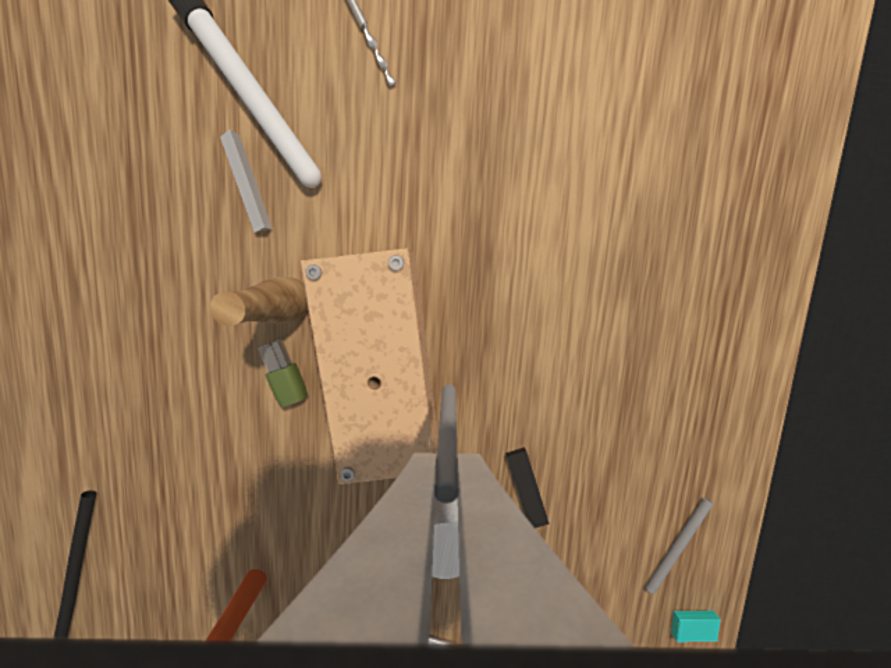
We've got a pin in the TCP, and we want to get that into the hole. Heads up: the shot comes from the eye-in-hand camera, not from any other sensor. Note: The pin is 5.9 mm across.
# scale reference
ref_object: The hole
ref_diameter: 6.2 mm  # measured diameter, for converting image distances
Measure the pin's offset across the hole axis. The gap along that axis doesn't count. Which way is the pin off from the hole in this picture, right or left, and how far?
Right, 32.3 mm
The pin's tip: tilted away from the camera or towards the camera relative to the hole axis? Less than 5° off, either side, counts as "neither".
neither
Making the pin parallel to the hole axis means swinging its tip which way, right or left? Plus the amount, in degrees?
Left, 1.0°
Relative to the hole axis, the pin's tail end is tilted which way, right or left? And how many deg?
Left, 1.0°
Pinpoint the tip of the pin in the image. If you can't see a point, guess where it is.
(448, 390)
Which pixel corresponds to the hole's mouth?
(373, 383)
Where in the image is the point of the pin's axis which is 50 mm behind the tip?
(447, 450)
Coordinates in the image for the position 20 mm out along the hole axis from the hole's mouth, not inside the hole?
(364, 398)
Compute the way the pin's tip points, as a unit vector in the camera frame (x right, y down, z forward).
[0.02, -0.20, 0.98]
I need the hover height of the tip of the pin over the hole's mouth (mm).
9.1 mm
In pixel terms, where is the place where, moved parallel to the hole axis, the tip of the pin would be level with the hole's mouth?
(448, 384)
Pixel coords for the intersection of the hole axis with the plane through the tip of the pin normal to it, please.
(370, 390)
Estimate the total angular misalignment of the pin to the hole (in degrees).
2.8°
